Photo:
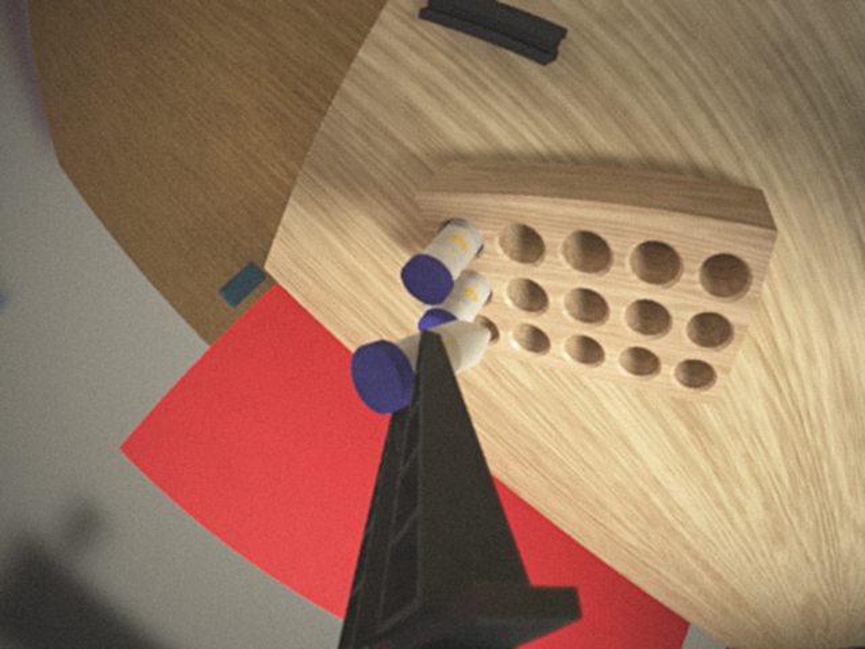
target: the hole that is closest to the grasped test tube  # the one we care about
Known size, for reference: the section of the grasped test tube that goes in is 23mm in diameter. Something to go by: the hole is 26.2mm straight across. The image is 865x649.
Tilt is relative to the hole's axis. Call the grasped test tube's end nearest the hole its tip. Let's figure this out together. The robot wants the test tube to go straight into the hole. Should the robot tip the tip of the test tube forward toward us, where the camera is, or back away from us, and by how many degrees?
Forward toward us, 23 degrees.

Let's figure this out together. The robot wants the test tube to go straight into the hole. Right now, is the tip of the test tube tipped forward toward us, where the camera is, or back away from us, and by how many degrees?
Back away from us, 23 degrees.

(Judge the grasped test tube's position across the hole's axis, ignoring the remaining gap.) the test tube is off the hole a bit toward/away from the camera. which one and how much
toward, 6 mm

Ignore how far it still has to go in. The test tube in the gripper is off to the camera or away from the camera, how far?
To the camera, 6 mm.

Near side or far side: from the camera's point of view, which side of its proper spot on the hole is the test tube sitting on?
Near side

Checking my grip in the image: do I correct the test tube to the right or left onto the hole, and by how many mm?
Right, 9 mm

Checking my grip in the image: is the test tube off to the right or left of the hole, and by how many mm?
Left, 9 mm

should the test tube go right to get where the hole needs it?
yes

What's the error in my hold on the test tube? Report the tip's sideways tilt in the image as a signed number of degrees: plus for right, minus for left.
19°
